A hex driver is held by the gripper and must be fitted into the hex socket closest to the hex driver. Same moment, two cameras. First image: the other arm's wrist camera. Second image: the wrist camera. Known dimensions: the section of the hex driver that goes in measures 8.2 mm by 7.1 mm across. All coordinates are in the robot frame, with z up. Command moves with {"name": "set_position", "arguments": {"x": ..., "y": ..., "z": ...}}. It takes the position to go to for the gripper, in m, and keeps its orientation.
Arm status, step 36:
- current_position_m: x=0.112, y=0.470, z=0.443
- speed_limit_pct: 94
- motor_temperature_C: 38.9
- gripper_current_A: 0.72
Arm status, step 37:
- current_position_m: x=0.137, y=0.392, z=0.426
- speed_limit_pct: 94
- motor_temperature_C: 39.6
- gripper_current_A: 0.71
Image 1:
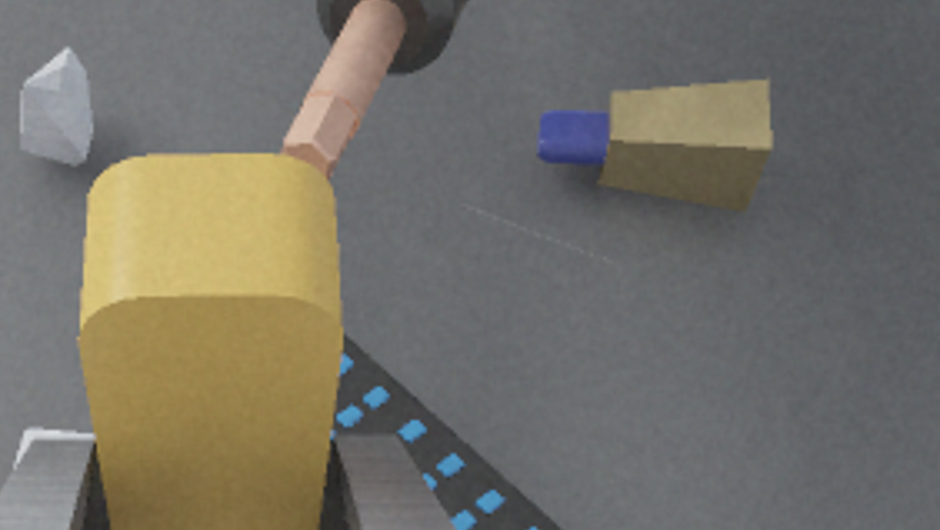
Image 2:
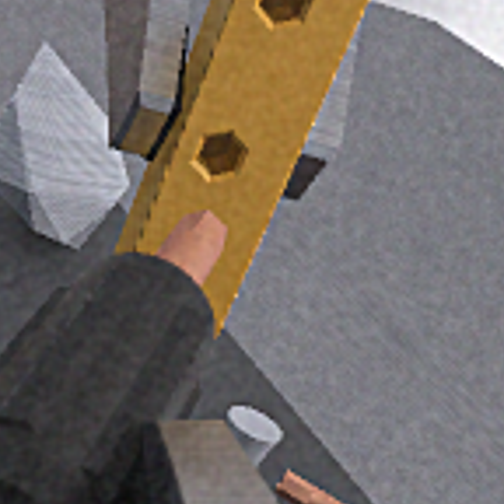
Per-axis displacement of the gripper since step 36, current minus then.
x=0.025, y=-0.078, z=-0.017
